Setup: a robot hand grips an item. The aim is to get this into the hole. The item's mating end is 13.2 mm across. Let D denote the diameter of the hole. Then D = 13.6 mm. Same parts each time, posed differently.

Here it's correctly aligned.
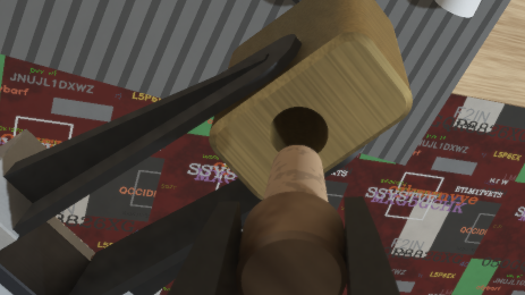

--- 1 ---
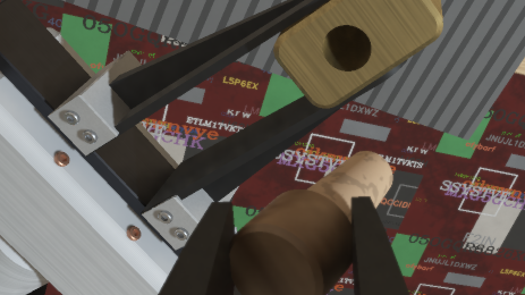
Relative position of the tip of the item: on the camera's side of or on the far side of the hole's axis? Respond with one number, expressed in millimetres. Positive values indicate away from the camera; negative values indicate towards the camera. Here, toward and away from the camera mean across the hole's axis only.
+5
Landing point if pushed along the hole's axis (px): [381, 72]

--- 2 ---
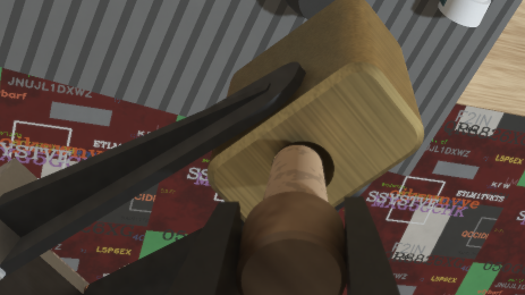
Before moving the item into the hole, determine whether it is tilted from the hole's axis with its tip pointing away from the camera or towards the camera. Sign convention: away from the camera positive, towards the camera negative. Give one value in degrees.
0.0
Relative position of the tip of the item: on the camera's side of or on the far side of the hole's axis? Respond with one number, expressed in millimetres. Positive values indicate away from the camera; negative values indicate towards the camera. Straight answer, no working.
-2
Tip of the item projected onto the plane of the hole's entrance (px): [297, 161]
